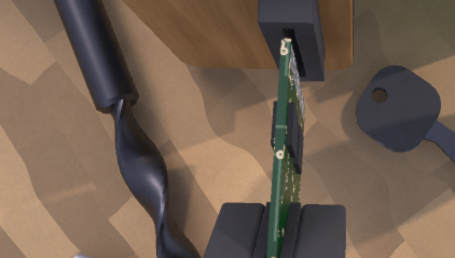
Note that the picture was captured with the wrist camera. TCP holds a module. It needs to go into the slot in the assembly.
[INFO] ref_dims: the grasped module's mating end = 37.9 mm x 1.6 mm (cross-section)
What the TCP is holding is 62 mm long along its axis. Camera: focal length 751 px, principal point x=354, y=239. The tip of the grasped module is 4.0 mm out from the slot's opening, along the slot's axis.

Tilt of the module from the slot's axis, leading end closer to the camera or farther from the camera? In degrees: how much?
7° farther
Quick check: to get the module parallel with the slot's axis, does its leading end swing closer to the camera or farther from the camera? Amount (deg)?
7° closer
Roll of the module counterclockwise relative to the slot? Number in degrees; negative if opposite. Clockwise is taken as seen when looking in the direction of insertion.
0
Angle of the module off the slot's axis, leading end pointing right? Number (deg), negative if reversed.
2
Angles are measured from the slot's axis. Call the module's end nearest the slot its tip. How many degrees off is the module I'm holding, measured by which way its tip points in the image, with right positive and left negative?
2°
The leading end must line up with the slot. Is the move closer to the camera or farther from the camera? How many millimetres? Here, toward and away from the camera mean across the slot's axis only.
1.1 mm farther
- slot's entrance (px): x=296, y=56
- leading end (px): x=295, y=76
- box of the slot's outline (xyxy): [281, 28, 307, 77]
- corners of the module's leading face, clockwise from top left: x=281, y=37, x=291, y=38, x=305, y=105, x=298, y=105
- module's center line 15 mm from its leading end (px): x=290, y=152
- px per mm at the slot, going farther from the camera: 1.2
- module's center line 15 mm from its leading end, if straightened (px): x=293, y=154
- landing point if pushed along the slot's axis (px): x=295, y=55
